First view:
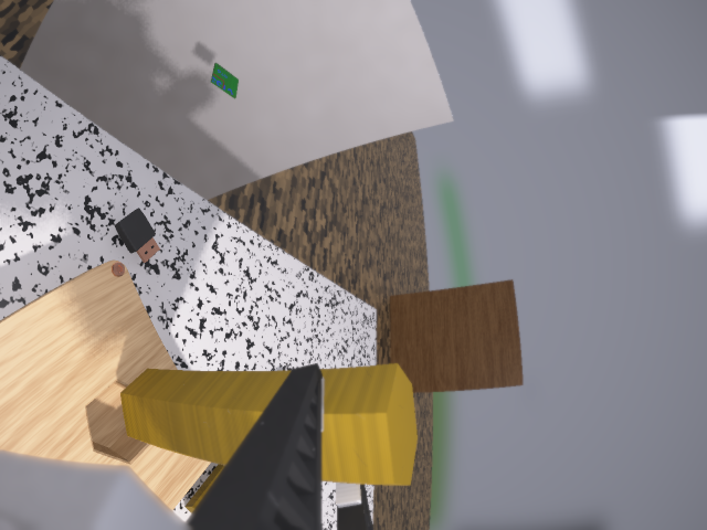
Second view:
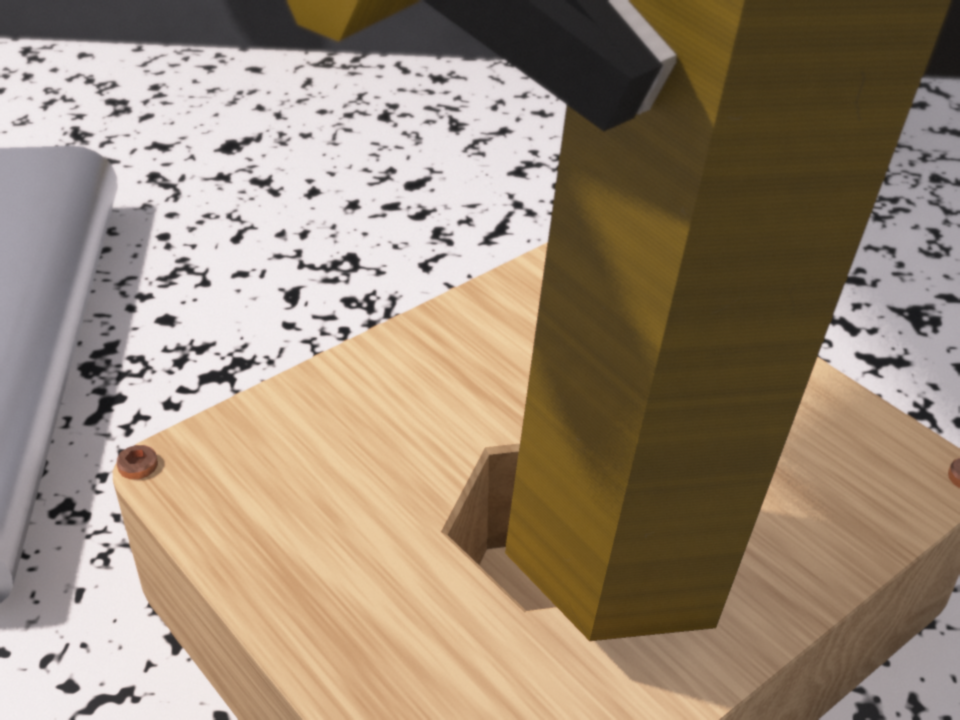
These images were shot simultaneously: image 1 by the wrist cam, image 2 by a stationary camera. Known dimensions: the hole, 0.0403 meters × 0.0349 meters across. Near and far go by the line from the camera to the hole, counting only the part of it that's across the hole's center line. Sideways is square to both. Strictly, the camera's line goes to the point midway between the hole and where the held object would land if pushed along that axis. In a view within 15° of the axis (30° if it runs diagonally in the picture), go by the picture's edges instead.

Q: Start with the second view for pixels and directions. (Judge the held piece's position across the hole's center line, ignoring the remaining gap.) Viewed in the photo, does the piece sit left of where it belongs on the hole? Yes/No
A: No

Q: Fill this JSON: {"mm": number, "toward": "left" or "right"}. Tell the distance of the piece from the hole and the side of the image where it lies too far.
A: {"mm": 10.2, "toward": "right"}

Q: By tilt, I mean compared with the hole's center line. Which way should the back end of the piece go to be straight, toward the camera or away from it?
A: Away from the camera, by 4°.

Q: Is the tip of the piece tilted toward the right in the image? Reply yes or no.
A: no

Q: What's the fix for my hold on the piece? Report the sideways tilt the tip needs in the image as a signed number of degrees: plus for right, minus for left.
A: 4°

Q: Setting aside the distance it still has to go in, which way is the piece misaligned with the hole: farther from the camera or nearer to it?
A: Nearer
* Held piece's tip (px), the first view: (152, 409)
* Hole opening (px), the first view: (123, 423)
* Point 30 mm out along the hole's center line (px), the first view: (153, 437)
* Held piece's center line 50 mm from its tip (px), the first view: (227, 421)
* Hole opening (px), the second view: (565, 517)
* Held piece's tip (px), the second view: (626, 542)
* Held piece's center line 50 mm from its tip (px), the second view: (685, 310)
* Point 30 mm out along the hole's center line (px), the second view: (576, 385)
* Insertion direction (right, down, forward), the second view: [-0.01, 0.75, 0.66]
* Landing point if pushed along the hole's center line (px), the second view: (621, 575)
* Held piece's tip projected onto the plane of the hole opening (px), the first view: (144, 406)
